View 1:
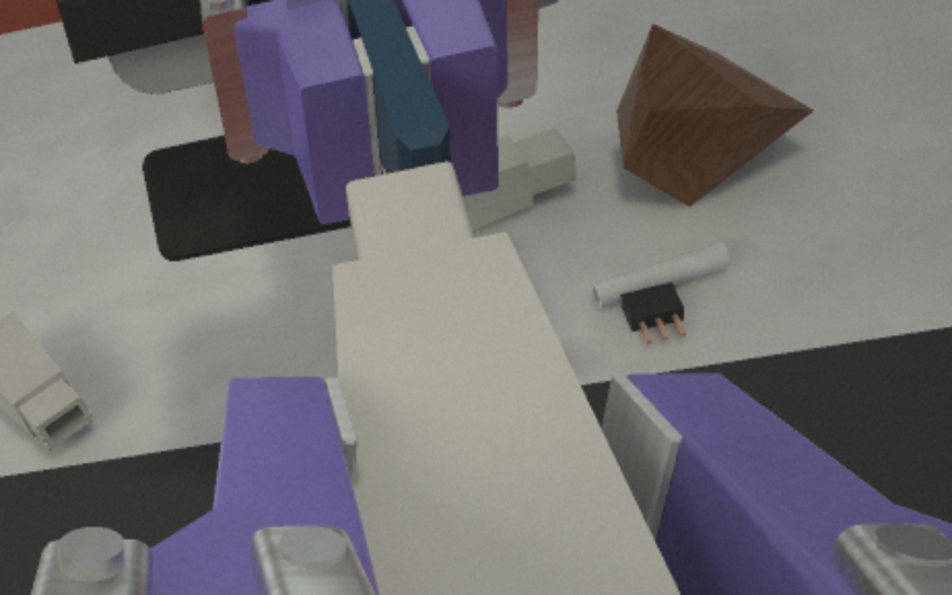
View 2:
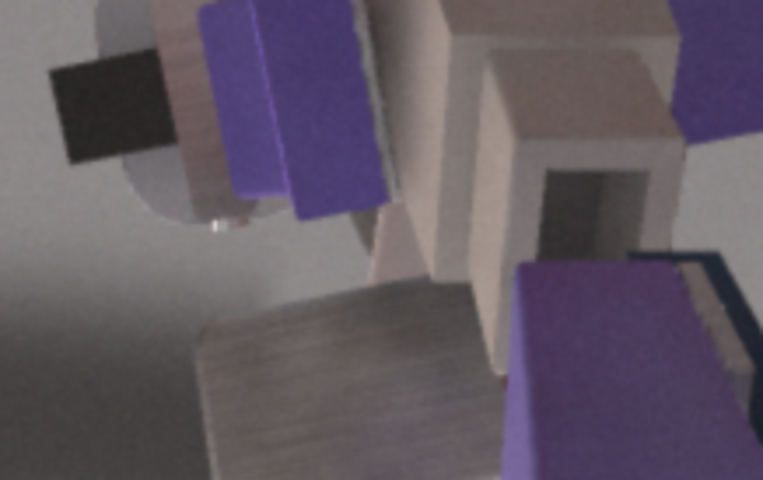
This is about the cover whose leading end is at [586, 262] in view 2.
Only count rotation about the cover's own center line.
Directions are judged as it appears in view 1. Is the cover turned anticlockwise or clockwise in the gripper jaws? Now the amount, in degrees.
Anticlockwise, 13 degrees
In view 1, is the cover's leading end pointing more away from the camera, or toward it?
Away
